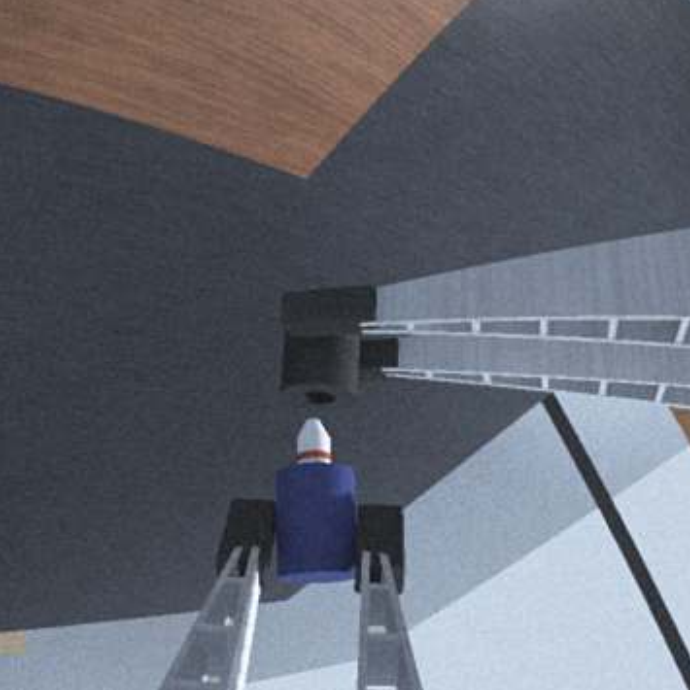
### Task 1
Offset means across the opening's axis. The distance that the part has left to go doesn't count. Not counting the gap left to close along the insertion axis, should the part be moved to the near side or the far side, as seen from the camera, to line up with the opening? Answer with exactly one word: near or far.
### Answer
far
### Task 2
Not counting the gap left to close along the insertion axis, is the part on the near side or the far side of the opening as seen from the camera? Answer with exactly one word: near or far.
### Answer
near
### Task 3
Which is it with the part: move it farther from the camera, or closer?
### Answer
Move it farther from the camera, 6.8 mm.
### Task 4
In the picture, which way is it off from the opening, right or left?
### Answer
left
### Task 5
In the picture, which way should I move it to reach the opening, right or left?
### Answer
right
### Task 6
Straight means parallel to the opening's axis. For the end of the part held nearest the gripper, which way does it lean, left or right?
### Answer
right
